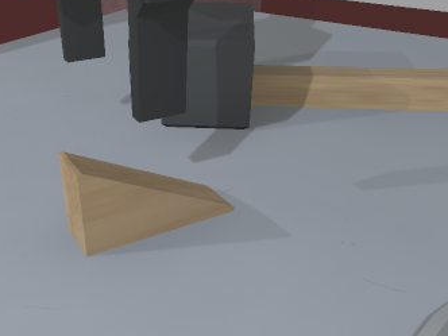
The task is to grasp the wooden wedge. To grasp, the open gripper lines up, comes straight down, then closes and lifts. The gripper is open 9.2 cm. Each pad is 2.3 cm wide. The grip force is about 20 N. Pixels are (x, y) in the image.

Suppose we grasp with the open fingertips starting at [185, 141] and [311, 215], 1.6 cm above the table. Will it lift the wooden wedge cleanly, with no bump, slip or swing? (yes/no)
no
